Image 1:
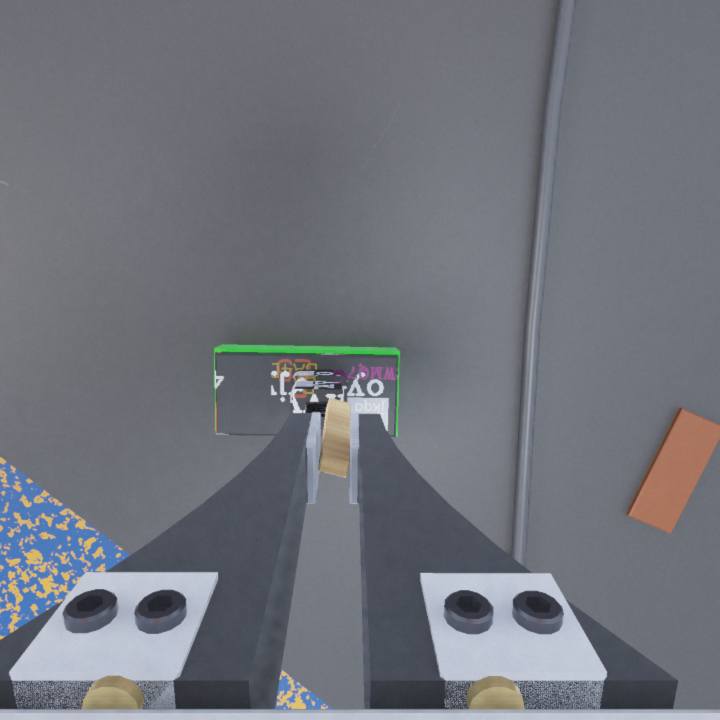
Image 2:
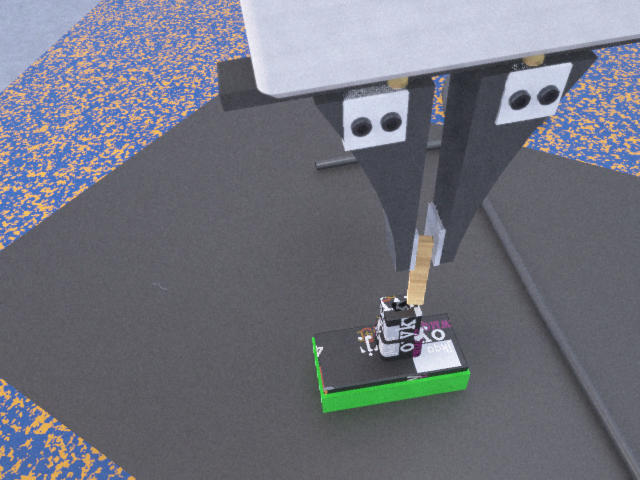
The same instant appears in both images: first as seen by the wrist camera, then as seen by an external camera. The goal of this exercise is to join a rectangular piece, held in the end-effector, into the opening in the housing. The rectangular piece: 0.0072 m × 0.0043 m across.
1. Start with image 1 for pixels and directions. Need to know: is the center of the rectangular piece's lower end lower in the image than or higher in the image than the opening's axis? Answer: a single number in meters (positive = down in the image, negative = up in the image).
-0.0011
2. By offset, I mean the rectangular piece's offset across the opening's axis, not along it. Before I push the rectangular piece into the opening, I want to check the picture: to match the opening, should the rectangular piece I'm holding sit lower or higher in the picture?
lower
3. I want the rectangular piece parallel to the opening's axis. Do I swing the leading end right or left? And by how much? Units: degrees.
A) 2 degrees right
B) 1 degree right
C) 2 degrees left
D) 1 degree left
C
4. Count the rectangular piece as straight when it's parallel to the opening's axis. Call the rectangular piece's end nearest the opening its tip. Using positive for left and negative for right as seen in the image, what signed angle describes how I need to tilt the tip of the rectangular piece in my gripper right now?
2°
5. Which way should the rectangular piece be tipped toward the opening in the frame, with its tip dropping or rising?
dropping
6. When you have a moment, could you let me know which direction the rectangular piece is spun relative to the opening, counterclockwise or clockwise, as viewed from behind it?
Clockwise
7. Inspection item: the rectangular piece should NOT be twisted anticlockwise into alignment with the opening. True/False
False
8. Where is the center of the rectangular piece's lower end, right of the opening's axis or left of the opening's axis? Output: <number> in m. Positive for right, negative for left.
0.0067
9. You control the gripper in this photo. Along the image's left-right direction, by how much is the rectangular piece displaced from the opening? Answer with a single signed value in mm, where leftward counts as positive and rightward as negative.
-6.7 mm
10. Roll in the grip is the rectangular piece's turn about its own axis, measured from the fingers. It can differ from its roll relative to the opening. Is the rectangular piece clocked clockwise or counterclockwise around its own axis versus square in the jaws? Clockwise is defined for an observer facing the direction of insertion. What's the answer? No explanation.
clockwise
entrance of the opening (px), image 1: (317, 409)
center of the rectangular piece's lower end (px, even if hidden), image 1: (338, 406)
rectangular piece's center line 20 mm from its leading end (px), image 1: (336, 428)
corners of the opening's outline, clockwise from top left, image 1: (305, 401), (330, 401), (330, 417), (305, 417)
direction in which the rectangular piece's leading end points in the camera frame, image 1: [-0.01, -0.25, 0.97]
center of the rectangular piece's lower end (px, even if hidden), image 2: (414, 301)
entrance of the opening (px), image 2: (401, 305)
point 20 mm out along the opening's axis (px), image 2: (403, 276)
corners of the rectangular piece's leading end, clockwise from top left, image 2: (407, 297), (421, 298), (422, 304), (407, 303)
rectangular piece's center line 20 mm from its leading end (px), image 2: (418, 276)
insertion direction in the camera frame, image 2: [0.06, 0.70, 0.71]
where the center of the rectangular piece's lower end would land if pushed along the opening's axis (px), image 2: (414, 301)
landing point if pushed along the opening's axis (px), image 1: (338, 405)
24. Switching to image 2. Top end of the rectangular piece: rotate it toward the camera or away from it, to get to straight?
Away
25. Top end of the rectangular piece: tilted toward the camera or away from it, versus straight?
Toward
